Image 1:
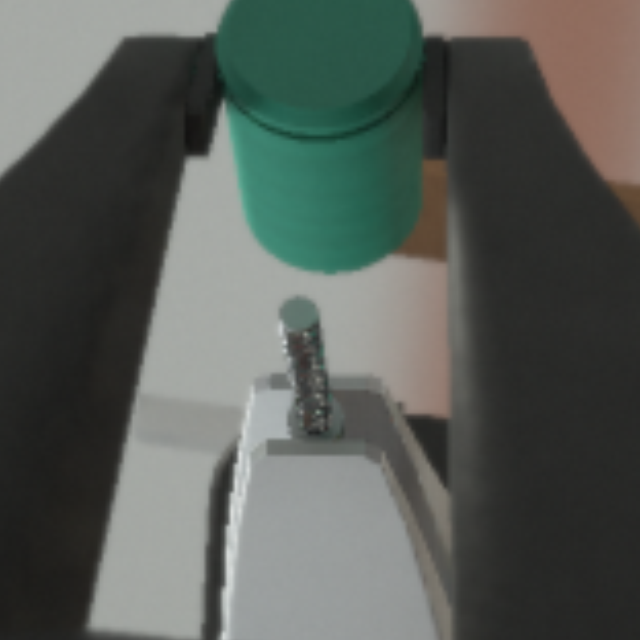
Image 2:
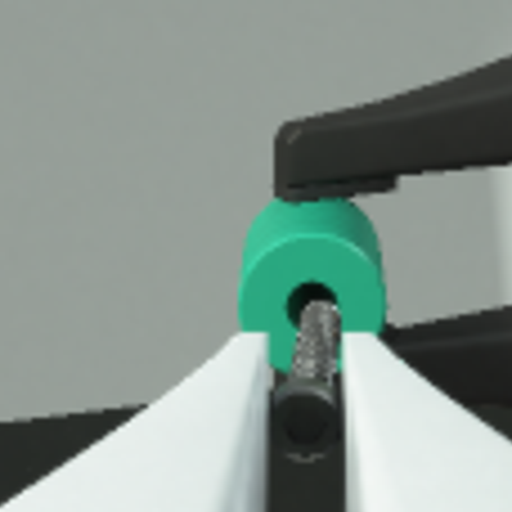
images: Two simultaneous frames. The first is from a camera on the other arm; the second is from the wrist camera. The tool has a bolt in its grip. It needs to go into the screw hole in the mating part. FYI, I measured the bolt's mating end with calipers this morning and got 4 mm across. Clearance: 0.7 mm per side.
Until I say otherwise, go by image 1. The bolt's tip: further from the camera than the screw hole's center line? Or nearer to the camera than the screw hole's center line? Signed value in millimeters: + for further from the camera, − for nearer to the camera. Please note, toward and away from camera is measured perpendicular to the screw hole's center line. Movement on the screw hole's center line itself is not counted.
-0.2

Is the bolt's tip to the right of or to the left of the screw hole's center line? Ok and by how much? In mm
4.2 mm left

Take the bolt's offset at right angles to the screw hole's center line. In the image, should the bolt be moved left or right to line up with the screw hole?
Right

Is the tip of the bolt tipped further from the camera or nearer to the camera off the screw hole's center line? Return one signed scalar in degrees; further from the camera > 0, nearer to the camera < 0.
-3
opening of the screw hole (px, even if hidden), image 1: [332, 195]
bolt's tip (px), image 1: [298, 313]
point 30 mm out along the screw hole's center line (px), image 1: [345, 342]
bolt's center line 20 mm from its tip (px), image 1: [310, 387]
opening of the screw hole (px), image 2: [312, 307]
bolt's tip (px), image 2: [321, 321]
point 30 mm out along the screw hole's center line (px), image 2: [313, 388]
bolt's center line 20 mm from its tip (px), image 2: [311, 380]
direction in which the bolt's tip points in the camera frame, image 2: [0.05, -0.29, 0.96]
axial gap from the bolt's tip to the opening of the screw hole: 21.8 mm
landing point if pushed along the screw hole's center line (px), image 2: [319, 267]
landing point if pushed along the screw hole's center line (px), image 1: [283, 202]
